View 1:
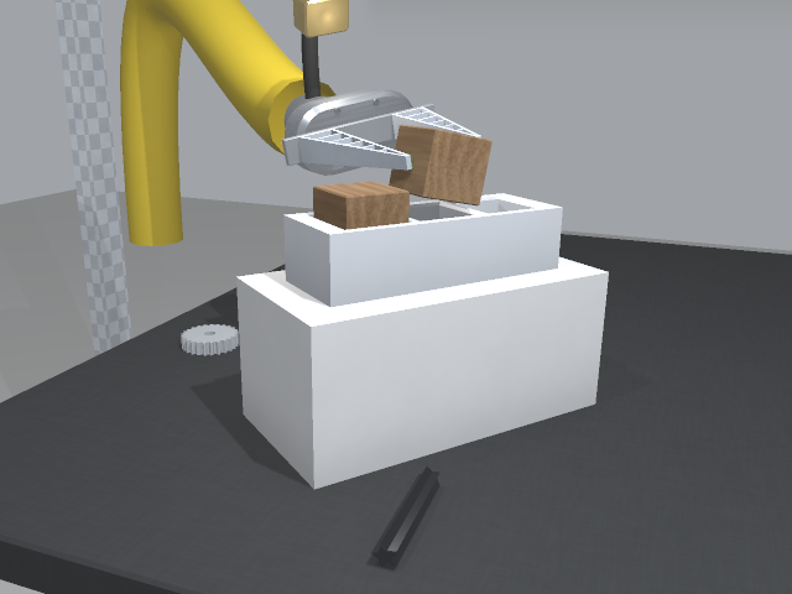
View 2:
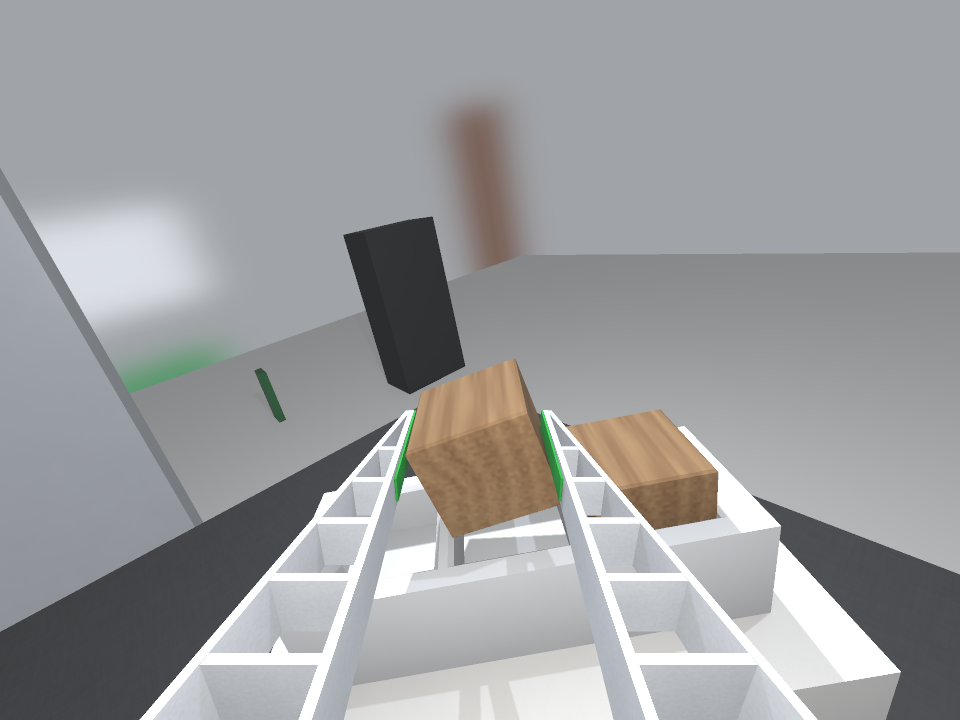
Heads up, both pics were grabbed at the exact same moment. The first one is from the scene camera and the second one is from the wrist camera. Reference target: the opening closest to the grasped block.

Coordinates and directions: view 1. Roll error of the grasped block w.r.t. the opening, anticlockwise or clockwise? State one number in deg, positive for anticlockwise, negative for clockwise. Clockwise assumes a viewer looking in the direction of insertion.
-3

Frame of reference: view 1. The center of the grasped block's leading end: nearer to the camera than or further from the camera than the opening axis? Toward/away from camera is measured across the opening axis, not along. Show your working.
View 1: lower end at (433, 197), opening at (430, 210)
View 2: lower end at (504, 482), opening at (507, 506)
Let g be the gap along the axis, d the offset away from view 1's camera, and s the offset to the right in view 1
s ≈ 1.2 mm
In view 1 it looks 9.2 mm out along the axis: 0.98 g + 0.19 d = 9.2
In view 2 it looks 9.6 mm out along the axis: 0.74 g - 0.54 d + 0.4 s = 9.6
Solving: g = 10.0 mm, d = -3.2 mm
Answer: nearer

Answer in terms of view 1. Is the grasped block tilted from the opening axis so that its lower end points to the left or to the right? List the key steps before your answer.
Lower end at (433, 197)
30 mm back along its center line: (441, 152)
If it were straight, that would be at (434, 151)
The difference has a component of 7.2 px to the right
At about 1.52 px/mm, that's 7.2 / 1.52 = 4.7 mm
Its back end leans asin(4.7 / 30) = 9° that way, so its lower end points to the left
Answer: left

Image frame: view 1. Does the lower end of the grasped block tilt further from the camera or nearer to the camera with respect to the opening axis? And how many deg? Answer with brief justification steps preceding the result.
If it were straight, the grasped block would be seen about 80° from end-on
It's seen about 87° from end-on
Its back end leans 87 - 80 = 7° further from the camera, so its lower end points nearer to the camera
Answer: 7 degrees nearer

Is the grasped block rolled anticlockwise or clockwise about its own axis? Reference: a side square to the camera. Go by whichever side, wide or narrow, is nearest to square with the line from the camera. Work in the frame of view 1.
anticlockwise

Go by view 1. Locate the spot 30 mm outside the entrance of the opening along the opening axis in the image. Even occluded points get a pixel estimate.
(432, 166)

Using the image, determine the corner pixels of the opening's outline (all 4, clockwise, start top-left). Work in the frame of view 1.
(383, 208), (439, 202), (479, 213), (421, 220)

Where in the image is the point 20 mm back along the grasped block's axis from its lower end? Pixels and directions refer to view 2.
(487, 446)

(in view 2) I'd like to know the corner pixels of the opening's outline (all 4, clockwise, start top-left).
(453, 480), (549, 462), (575, 539), (452, 561)

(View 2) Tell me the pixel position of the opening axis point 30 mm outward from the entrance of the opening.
(495, 448)

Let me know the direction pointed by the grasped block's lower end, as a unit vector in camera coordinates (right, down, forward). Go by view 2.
[0.37, 0.85, 0.37]

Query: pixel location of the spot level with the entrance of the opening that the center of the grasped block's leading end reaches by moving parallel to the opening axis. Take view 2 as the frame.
(508, 500)

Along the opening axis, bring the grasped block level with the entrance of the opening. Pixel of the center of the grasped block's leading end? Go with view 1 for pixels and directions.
(432, 211)
